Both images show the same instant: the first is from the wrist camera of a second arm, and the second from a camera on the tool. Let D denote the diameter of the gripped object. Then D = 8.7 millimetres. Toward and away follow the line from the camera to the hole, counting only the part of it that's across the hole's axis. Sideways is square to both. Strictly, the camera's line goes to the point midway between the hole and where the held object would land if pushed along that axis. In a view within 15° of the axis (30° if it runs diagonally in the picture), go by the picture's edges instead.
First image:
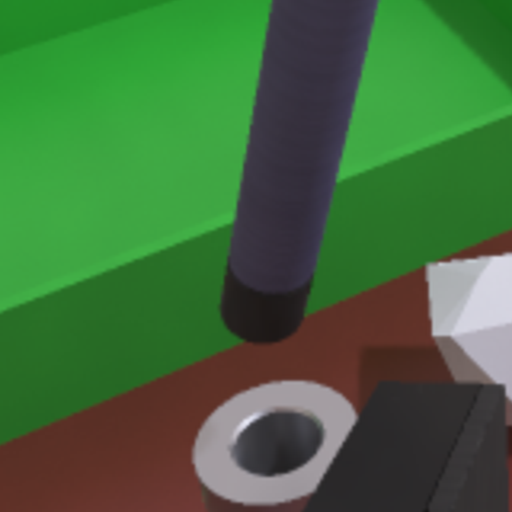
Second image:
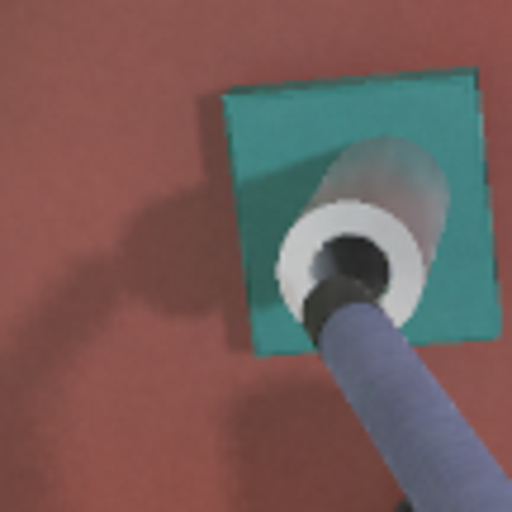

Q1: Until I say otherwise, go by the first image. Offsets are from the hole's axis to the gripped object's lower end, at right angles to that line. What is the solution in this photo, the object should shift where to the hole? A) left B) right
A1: A
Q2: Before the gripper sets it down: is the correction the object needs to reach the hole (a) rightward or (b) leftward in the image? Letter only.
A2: b
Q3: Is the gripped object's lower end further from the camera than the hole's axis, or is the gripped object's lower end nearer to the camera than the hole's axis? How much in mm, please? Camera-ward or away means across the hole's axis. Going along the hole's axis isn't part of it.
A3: 0.1 mm further
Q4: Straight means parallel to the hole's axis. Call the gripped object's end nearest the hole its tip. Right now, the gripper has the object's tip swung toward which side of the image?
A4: Left
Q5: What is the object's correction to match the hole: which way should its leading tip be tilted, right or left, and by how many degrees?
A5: Right, 12 degrees
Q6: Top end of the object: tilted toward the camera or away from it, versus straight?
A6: Toward
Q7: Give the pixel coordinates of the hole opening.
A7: (277, 440)
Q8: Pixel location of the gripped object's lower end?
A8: (261, 313)
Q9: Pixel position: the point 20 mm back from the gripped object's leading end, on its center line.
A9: (284, 201)
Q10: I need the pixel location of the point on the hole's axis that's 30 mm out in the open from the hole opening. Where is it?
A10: (233, 237)
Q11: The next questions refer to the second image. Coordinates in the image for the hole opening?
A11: (350, 273)
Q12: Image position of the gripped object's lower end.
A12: (336, 309)
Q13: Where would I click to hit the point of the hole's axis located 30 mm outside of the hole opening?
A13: (316, 345)
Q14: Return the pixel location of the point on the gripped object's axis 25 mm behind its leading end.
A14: (390, 389)
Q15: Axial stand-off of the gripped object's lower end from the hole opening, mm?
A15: 18.9 mm
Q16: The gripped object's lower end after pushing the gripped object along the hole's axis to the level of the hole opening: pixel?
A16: (356, 266)
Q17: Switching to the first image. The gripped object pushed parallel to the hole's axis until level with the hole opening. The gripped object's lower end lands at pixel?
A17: (287, 436)
